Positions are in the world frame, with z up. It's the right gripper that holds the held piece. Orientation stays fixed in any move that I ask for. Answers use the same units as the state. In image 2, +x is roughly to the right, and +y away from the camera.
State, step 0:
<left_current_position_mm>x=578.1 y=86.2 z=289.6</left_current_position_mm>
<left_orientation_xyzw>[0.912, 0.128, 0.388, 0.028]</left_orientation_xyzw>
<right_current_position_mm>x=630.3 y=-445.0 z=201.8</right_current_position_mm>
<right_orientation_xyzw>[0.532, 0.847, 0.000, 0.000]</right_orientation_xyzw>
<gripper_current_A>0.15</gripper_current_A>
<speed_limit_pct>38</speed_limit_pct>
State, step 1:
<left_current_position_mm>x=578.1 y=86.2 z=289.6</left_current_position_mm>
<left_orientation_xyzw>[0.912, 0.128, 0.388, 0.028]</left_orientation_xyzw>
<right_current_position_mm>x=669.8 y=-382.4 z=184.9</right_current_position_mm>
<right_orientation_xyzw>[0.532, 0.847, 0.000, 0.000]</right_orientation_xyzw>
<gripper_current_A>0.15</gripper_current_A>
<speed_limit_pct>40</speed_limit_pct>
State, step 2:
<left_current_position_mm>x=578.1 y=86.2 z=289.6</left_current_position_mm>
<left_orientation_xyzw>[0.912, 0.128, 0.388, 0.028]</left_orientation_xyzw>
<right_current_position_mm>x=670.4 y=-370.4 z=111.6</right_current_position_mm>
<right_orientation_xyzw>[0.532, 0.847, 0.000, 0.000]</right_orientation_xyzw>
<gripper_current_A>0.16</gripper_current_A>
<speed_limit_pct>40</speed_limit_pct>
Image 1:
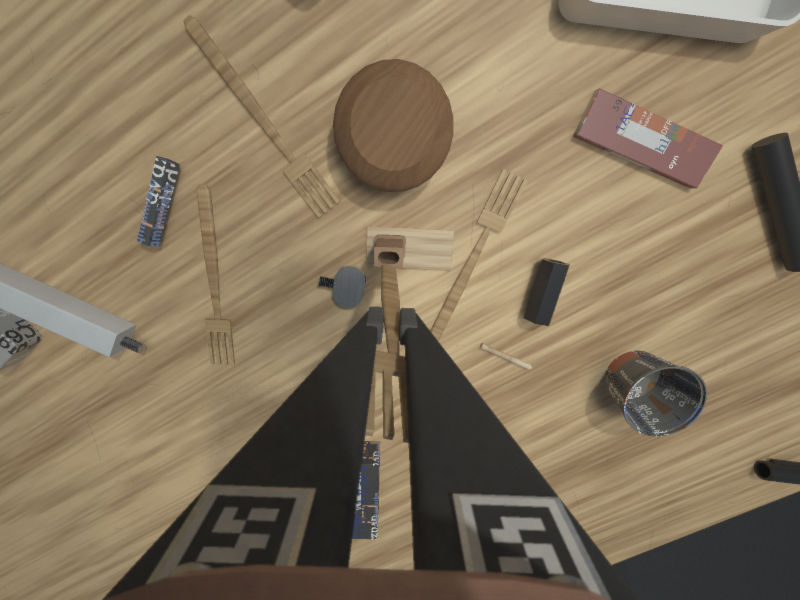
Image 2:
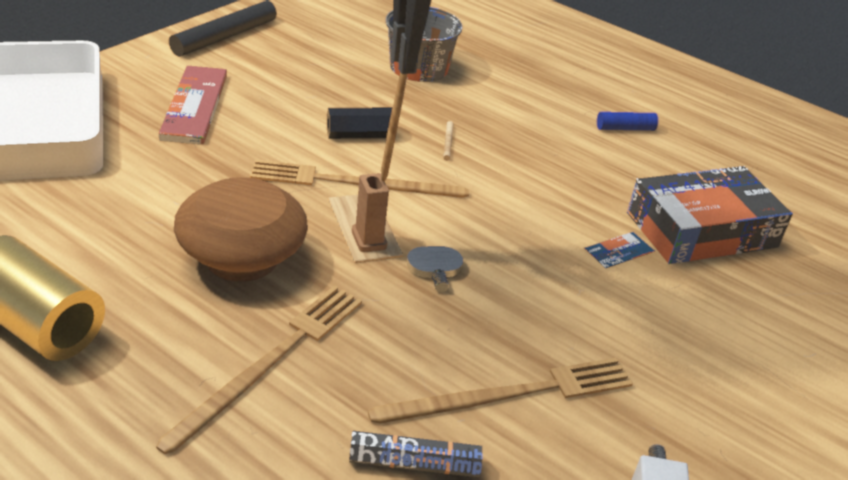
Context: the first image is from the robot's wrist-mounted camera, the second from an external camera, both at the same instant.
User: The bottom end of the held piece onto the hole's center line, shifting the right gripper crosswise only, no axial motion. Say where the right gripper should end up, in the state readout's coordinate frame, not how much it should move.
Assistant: x=666.0 y=-372.6 z=111.6
